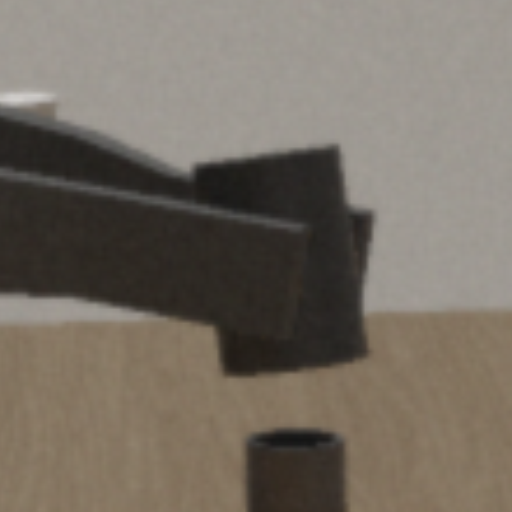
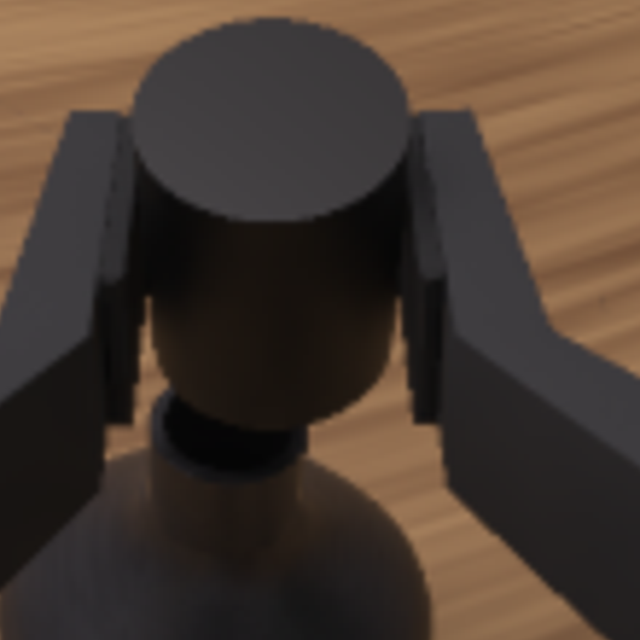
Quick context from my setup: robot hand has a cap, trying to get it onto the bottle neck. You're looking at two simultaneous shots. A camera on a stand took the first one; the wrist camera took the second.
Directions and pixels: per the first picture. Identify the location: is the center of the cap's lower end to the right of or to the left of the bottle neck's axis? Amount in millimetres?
Right, 0.5 mm

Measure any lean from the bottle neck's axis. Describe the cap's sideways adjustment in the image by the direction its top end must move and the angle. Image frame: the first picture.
Right, 6°

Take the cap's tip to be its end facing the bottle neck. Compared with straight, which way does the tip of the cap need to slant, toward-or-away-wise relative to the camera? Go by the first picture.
Away from the camera

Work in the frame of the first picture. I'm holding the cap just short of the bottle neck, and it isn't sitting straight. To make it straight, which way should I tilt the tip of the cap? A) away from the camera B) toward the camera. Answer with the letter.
A

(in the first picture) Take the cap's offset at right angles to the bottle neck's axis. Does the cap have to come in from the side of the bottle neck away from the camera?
No

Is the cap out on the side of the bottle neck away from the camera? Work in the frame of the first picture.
No
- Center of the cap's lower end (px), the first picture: [295, 365]
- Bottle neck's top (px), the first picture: [294, 438]
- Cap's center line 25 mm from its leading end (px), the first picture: [269, 186]
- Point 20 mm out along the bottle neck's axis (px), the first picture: [289, 296]
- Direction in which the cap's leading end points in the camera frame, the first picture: [0.14, 0.99, -0.01]
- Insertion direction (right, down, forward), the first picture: [0.05, 0.99, 0.12]
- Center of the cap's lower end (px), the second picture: [272, 333]
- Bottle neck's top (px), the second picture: [229, 422]
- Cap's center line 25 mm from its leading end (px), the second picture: [271, 151]
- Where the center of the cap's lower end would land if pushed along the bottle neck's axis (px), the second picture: [265, 410]
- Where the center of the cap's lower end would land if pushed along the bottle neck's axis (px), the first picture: [297, 443]
